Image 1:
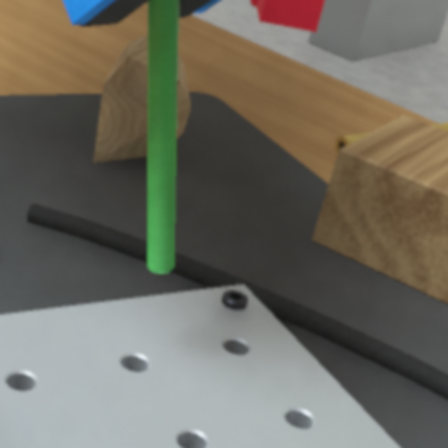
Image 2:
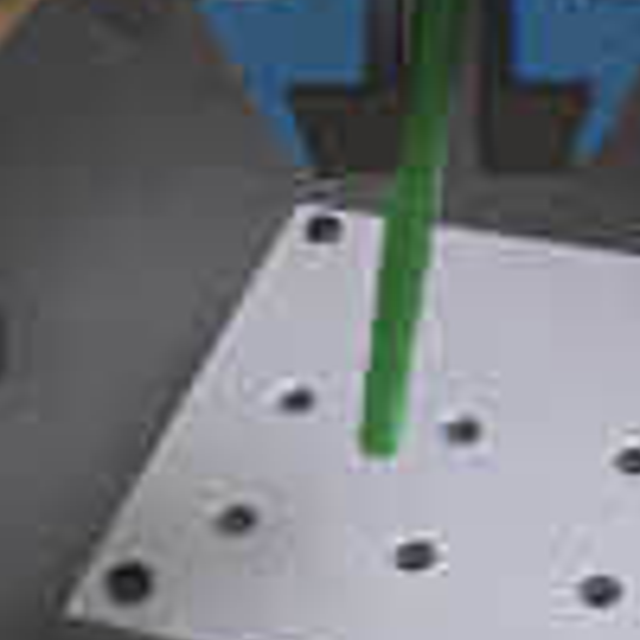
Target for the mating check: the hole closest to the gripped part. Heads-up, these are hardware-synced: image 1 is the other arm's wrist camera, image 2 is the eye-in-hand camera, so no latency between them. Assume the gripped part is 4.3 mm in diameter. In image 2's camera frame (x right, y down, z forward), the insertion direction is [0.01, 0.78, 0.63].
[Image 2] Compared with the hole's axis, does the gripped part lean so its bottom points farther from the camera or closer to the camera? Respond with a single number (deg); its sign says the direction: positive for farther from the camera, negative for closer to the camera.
7
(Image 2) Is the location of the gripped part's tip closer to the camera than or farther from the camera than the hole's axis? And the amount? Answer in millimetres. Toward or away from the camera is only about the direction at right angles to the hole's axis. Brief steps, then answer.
Image 2: bottom at (378, 444), hole at (412, 553)
Image 1: bottom at (160, 267), hole at (135, 362)
Let g be the gap along the axis, d the offset away from image 2's camera, and s the offset to the right in image 2
s ≈ -3.0 mm
In image 2 it looks 10.8 mm out along the axis: 0.69 g + 0.73 d + 0.01 s = 10.8
In image 1 it looks 15.7 mm out along the axis: 0.81 g - 0.37 d - 0.45 s = 15.7
Solving: g = 17.1 mm, d = -1.3 mm
So: closer, 1.3 mm
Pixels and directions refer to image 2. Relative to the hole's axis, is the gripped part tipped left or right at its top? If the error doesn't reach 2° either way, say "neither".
right
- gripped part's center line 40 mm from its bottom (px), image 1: (163, 15)
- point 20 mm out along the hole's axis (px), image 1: (156, 260)
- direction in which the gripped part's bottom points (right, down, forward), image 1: [0.00, 0.83, 0.55]
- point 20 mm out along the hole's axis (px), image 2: (408, 413)
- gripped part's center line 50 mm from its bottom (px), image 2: (437, 30)
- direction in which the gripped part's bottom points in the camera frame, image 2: [-0.12, 0.70, 0.71]
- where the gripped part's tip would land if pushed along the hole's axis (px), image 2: (384, 562)
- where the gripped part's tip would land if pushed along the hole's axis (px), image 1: (142, 353)
